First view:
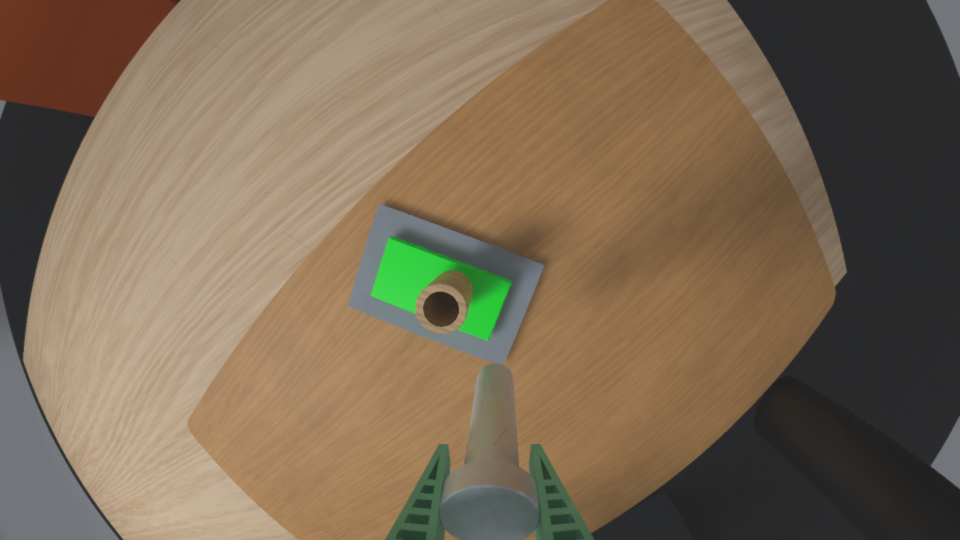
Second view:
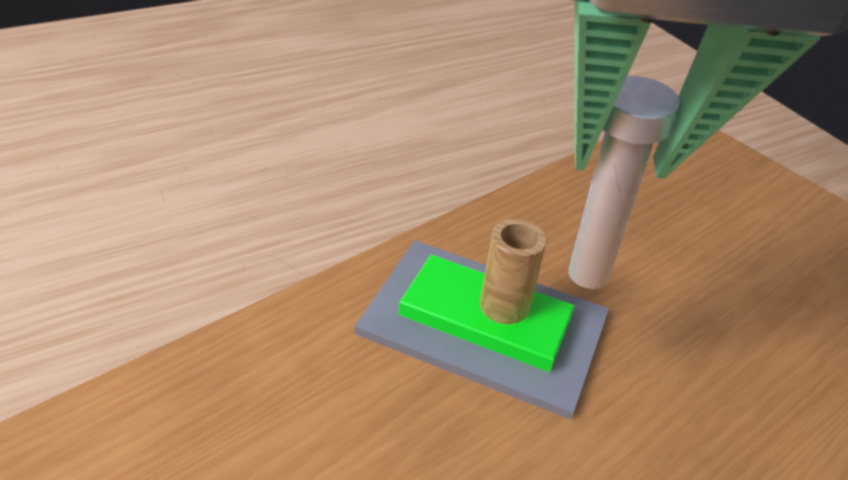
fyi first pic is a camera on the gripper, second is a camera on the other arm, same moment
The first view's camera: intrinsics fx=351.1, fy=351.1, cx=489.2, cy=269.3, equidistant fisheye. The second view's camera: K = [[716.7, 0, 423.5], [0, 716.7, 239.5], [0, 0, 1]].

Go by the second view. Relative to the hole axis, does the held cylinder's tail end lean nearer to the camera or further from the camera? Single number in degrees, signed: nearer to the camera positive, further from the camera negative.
1.4
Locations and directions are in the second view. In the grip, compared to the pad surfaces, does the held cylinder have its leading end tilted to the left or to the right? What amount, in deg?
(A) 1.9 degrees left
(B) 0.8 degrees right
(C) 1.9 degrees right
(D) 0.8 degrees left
C
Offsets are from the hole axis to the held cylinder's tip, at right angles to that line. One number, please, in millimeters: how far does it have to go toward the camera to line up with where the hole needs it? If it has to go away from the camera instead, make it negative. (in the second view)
-25 mm
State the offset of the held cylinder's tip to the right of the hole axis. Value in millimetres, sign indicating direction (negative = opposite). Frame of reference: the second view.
34
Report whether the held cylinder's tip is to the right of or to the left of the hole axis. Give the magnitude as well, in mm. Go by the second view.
right, 34 mm
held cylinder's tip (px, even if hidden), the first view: x=495, y=378
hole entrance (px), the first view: x=440, y=309
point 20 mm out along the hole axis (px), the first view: x=434, y=320
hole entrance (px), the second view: x=519, y=236
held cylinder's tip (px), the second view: x=587, y=276
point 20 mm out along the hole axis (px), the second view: x=526, y=203
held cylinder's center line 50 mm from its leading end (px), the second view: x=614, y=187
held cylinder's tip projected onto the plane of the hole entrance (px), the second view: x=583, y=291
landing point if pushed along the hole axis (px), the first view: x=495, y=371
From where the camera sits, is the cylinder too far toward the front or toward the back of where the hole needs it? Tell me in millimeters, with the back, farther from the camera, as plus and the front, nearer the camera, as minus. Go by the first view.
+26 mm
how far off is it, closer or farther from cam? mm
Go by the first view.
farther, 26 mm
